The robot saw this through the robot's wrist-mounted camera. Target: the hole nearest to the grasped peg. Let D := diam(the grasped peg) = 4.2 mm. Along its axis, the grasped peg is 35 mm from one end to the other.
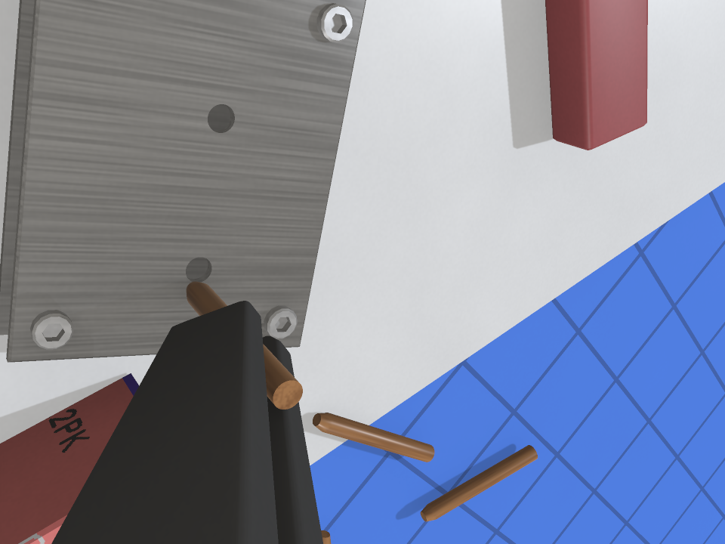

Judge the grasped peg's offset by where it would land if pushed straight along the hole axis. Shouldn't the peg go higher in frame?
Yes
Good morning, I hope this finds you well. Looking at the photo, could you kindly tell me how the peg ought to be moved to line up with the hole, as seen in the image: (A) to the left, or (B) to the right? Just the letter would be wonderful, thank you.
B
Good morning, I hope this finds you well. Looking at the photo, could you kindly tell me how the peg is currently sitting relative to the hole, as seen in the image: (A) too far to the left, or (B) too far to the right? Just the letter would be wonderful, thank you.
A
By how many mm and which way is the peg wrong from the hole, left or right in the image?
1.1 mm left
